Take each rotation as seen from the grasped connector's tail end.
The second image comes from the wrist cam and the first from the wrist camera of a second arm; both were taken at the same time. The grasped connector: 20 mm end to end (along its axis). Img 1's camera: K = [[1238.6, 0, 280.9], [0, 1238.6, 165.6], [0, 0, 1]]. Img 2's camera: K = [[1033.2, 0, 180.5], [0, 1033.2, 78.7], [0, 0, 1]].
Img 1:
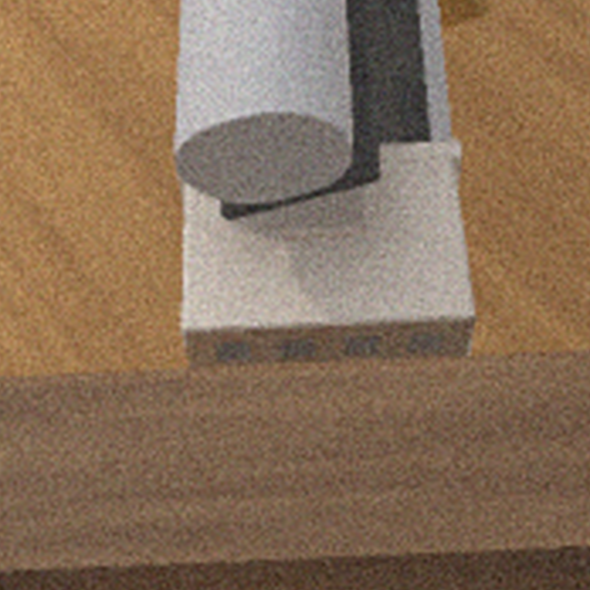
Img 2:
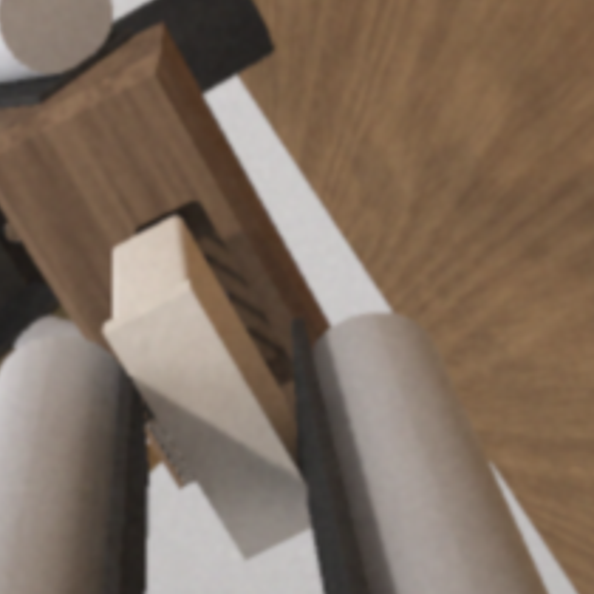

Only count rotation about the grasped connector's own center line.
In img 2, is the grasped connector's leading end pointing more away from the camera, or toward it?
away

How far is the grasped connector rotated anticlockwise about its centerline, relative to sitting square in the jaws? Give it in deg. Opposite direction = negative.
24

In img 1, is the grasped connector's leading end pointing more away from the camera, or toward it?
toward
